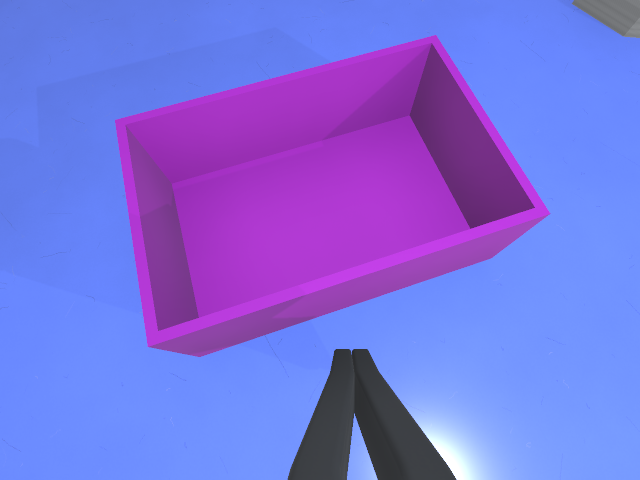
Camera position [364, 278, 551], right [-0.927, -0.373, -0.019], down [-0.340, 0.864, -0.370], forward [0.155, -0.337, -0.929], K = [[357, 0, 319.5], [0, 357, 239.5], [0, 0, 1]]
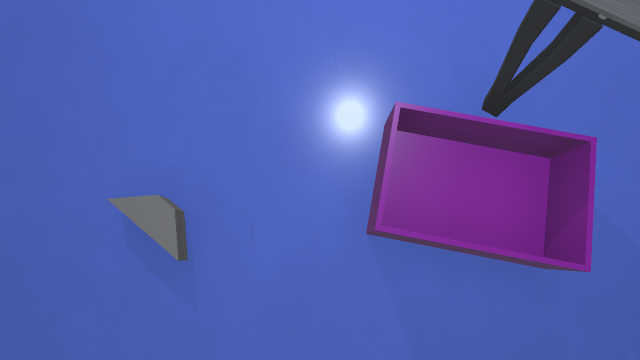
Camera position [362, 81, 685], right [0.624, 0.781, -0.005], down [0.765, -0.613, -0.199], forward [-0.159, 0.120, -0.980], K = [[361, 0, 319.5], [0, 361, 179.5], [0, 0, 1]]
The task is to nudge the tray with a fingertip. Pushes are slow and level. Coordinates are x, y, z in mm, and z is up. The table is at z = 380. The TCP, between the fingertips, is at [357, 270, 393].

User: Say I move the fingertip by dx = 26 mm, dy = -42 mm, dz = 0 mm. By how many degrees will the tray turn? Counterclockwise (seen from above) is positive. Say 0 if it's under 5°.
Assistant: 0
